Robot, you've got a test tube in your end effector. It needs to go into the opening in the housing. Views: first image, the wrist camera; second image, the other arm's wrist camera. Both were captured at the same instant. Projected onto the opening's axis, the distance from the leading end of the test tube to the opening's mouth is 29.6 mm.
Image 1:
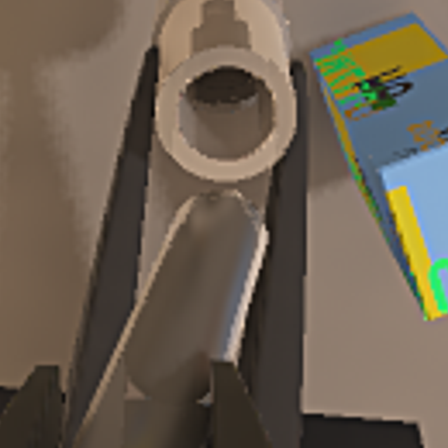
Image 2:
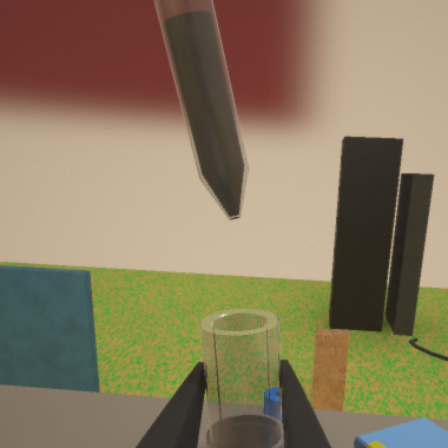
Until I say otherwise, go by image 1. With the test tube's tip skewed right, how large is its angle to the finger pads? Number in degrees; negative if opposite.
10

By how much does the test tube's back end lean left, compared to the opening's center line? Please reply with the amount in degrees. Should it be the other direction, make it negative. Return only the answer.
10

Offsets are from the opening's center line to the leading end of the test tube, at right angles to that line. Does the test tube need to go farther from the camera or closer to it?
Closer to the camera, by 2 mm.

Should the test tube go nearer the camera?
Yes

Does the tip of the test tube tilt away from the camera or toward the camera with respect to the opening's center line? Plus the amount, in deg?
0 deg
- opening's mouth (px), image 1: (226, 115)
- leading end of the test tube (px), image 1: (232, 200)
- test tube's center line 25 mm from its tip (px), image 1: (202, 280)
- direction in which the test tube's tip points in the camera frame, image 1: [0.17, -0.43, 0.88]
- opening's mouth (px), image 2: (239, 320)
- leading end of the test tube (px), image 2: (234, 218)
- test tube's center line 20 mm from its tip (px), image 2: (215, 138)
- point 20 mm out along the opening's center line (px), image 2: (235, 252)
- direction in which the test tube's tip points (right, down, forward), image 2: [0.20, 0.91, 0.37]
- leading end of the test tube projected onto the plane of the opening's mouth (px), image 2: (240, 323)
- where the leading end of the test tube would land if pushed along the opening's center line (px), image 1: (226, 129)
